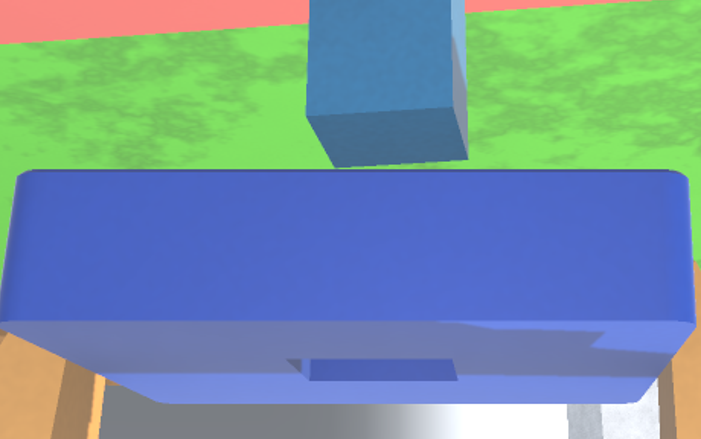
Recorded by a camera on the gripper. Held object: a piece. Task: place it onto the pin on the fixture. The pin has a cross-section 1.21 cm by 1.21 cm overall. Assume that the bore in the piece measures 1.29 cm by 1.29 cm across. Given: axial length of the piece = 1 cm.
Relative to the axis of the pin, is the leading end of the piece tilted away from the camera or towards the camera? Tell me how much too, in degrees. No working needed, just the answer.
Towards, 4 deg
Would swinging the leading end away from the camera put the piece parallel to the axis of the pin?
Yes
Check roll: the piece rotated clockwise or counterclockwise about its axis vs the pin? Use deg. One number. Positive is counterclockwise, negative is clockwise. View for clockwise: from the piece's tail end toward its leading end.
-4
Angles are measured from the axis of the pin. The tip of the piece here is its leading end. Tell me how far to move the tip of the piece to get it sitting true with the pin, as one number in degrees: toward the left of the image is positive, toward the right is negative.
2°
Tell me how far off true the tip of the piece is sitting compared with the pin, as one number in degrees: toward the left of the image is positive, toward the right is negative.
-2°
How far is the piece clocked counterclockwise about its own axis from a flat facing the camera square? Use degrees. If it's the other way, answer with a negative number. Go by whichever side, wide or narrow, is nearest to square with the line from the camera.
6
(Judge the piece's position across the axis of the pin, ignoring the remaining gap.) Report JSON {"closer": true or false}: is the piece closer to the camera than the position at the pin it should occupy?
{"closer": false}
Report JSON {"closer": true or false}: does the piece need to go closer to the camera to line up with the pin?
{"closer": true}
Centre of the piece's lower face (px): [381, 246]
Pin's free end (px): [390, 139]
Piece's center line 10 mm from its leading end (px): [377, 366]
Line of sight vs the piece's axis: 77 deg
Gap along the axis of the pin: 0.0086 m
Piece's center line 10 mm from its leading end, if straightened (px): [380, 364]
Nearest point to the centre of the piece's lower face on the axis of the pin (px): [390, 235]
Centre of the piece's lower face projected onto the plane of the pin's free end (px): [382, 151]
